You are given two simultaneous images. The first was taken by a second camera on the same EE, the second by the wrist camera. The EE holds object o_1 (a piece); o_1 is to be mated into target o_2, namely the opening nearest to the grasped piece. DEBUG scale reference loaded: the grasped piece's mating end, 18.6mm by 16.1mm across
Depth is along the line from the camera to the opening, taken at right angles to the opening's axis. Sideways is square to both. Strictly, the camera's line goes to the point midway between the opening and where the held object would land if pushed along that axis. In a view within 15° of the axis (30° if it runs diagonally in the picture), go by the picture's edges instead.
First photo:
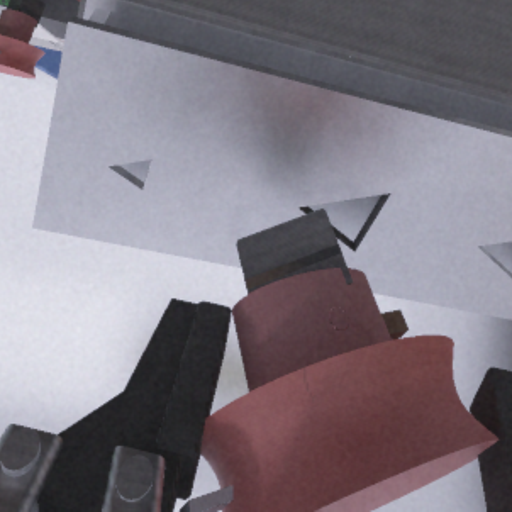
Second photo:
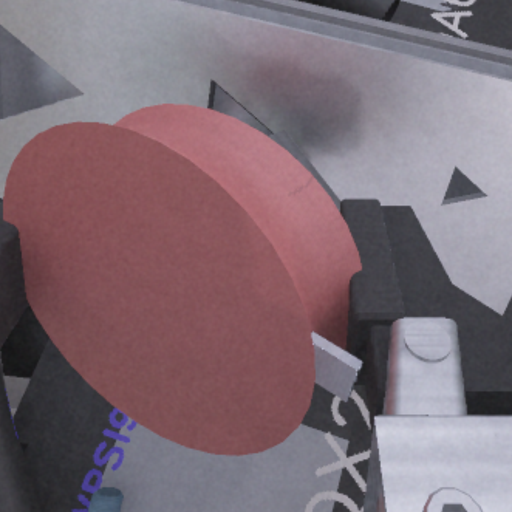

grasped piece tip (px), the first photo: (283, 234)
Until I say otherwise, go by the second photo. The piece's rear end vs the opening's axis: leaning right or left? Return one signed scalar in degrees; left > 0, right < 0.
20.1
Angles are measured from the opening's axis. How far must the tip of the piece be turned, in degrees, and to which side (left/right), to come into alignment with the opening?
20.1 degrees, left
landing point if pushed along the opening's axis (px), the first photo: (283, 196)
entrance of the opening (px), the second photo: (232, 131)
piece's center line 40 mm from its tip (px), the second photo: (144, 279)
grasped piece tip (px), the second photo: (297, 183)
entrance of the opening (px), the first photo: (347, 218)
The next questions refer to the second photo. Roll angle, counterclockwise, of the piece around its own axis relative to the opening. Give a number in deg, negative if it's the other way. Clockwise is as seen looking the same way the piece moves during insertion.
-2.0
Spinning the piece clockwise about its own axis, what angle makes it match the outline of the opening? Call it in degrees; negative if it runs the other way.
-2.0
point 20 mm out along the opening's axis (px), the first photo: (360, 305)
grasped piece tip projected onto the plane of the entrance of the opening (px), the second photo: (305, 161)
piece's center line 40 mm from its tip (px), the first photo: (361, 487)
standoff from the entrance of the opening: 9.7 mm
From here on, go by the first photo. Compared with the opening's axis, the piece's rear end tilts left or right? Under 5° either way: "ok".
right
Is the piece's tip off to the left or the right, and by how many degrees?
The left, 15.2°
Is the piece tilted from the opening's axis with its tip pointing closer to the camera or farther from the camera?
closer
